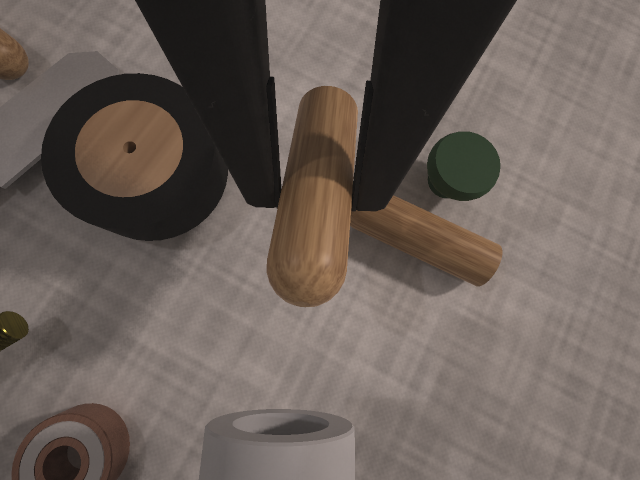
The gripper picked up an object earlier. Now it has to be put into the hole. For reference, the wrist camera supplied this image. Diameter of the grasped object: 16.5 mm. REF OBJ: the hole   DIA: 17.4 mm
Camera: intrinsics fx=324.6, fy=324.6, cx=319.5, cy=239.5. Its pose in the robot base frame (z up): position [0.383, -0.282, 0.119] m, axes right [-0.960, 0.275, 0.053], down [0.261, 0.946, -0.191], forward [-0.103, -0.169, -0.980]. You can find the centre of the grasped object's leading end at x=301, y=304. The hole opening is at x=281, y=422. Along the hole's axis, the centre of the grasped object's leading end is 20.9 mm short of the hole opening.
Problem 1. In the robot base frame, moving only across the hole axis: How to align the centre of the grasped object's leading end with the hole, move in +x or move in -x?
+x
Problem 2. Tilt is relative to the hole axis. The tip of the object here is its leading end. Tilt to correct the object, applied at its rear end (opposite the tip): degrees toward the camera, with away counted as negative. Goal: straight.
11.7°
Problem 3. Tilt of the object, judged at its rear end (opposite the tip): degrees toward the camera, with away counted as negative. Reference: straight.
-11.7°
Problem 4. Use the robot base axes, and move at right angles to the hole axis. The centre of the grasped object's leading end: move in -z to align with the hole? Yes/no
Yes
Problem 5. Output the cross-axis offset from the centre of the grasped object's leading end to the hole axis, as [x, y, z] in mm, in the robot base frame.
[2.7, -0.5, -2.7]
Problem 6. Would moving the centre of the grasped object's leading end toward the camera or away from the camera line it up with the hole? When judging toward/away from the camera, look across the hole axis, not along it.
Away
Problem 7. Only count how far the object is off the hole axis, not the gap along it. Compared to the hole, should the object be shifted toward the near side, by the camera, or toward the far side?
Toward the far side, 2.8 mm.
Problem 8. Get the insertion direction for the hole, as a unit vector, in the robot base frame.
[0.30, 0.94, 0.12]
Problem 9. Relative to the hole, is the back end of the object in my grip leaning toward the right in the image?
Yes
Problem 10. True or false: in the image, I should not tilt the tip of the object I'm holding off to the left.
True
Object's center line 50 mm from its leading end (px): x=326, y=126
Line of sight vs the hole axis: 78.5 degrees
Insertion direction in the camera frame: [-0.03, 0.95, -0.31]
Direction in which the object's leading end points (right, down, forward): [-0.10, 0.86, -0.50]
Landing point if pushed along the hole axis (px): x=296, y=426
